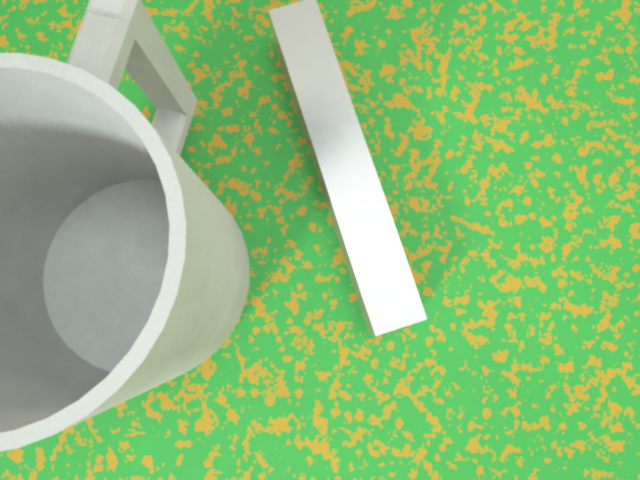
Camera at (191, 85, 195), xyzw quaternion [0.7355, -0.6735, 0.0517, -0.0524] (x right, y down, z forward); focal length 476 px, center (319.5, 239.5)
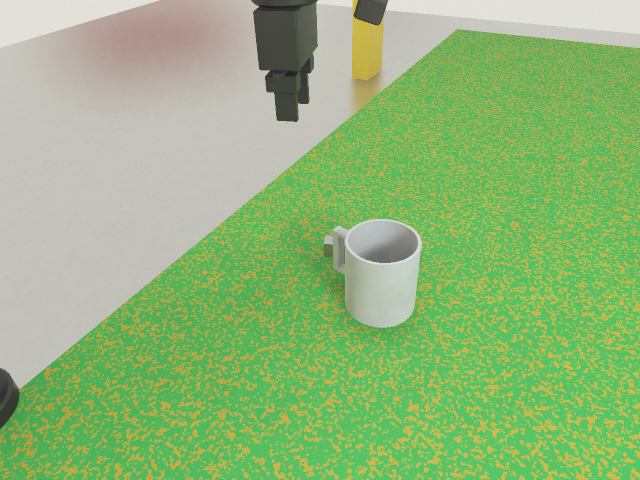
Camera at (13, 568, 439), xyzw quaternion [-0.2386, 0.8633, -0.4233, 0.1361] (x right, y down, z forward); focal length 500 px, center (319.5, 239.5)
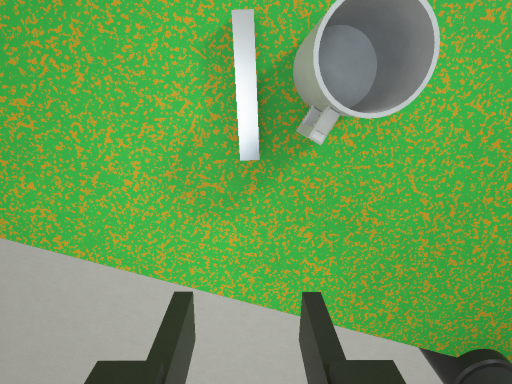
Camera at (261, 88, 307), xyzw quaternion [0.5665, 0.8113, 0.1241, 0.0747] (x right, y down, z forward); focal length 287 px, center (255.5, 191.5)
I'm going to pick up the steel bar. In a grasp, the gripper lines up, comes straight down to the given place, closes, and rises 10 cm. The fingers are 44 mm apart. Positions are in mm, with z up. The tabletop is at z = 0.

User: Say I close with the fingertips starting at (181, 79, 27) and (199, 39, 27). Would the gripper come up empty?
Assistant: Yes.
